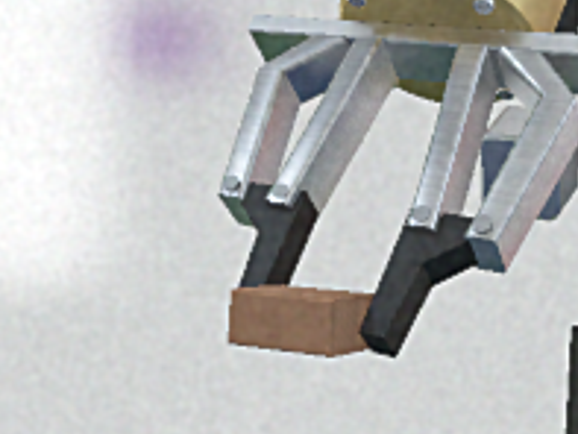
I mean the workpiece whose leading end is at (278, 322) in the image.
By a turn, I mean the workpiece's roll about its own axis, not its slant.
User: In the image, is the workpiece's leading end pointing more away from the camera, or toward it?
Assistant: toward
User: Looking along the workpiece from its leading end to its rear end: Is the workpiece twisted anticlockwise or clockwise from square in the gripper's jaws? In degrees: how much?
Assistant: 6° anticlockwise
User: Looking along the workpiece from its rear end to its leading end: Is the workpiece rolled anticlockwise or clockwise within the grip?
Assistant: clockwise
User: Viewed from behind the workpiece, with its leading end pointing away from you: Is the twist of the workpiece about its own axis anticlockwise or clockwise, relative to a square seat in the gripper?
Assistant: clockwise
